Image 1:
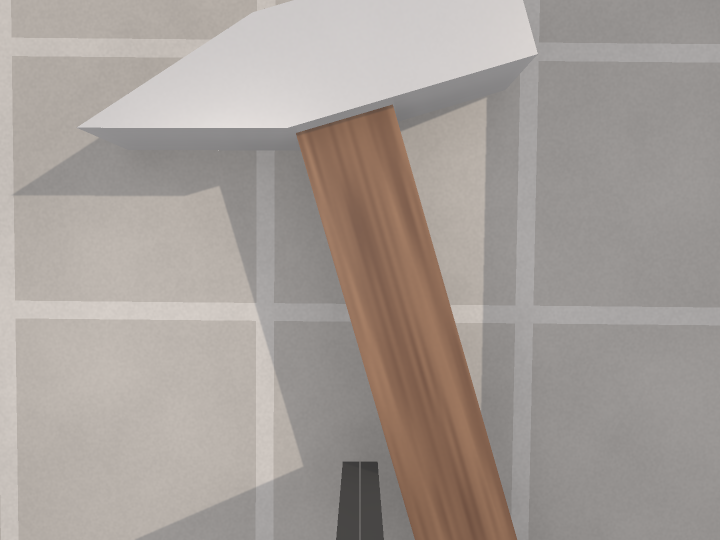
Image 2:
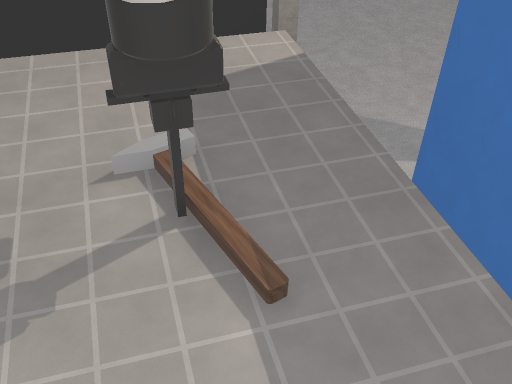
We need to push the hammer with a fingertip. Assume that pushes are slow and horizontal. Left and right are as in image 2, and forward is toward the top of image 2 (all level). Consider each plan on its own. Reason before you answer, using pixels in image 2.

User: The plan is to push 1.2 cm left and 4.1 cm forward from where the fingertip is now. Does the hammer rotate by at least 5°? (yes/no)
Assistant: Center of mass: (166, 157)
Path: (180, 210) to (172, 181)
The line of the push goes through the center of mass.
The fingertip meets that side 74° from head-on, so it slides along it, and the force ends up right of the center of mass.
That turns it counterclockwise.
Answer: yes

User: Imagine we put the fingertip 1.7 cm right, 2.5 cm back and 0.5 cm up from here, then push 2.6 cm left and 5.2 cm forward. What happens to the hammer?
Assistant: Center of mass: (166, 157)
Path: (197, 225) to (173, 185)
Looking along the push, its line passes 0.9 cm left of the center of mass.
The fingertip meets that side 83° from head-on, so it slides along it, and the force ends up near the center of mass.
Answer: It slides along with almost no turn.
